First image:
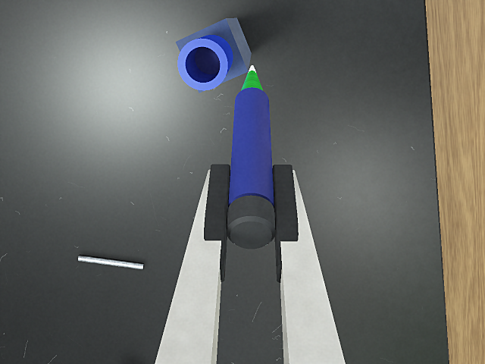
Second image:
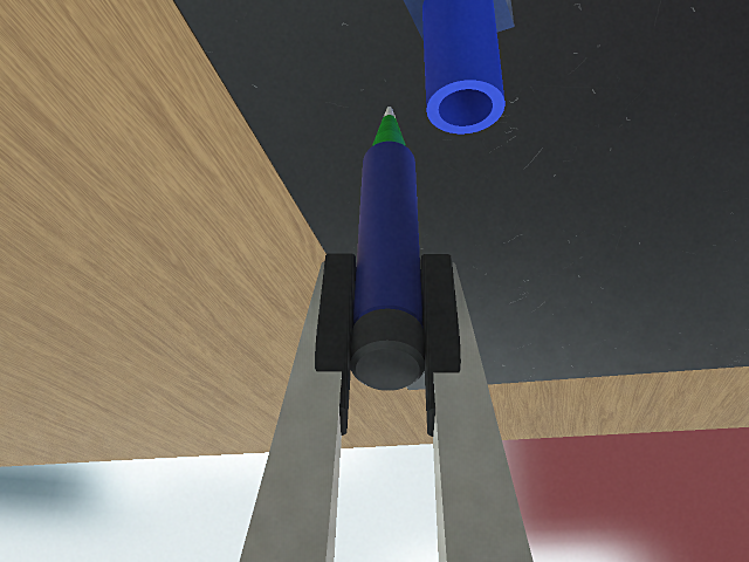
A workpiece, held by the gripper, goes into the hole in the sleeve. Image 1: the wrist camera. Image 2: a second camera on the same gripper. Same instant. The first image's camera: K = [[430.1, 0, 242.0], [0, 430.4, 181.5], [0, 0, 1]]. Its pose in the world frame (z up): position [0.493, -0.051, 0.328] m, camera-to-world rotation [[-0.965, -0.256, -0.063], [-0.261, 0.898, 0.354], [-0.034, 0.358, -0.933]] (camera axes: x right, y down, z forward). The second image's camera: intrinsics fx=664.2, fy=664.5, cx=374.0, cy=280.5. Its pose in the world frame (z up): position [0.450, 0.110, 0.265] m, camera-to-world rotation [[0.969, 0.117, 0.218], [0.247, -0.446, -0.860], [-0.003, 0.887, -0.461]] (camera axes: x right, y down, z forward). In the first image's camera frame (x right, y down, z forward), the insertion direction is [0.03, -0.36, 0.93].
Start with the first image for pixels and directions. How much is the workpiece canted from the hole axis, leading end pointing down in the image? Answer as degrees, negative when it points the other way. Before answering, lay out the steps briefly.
Leading end at (252, 66)
50 mm back along its center line: (251, 132)
If it were straight, that would be at (250, 82)
The difference has a component of 51.7 px down in the image
At about 2.91 px/mm, that's 51.7 / 2.91 = 17.8 mm
Its back end leans asin(17.8 / 50) = 21° that way, so its leading end points up in the image
Final answer: -21
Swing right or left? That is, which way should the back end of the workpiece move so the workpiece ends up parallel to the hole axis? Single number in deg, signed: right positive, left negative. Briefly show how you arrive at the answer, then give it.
Leading end at (252, 66)
50 mm back along its center line: (251, 132)
If it were straight, that would be at (250, 82)
The difference has a component of 1.7 px right
At about 2.93 px/mm, that's 1.7 / 2.93 = 0.6 mm
Its back end leans asin(0.6 / 50) = 1° that way, so its leading end points left
Final answer: -1
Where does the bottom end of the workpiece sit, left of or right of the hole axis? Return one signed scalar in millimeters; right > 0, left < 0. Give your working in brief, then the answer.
Leading end at (252, 66), hole at (202, 65)
Gap along the axis ≈ 0.4 mm
Pushed straight in, it lands at (252, 66)
Its miss has a component of 49.5 px right
Scale that way ≈ 2.27 px/mm
Offset = 49.5 / 2.27 = 21.8 mm
Final answer: 21.8
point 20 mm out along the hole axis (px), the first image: (196, 70)
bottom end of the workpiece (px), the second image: (389, 108)
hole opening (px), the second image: (465, 108)
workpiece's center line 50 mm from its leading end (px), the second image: (388, 211)
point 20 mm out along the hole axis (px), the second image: (469, 164)
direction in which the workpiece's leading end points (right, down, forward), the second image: [0.02, -0.67, 0.75]
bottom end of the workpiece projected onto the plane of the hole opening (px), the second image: (389, 107)
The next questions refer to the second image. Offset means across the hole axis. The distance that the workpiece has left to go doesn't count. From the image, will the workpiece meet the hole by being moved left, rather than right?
No
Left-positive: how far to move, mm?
-21.7 mm
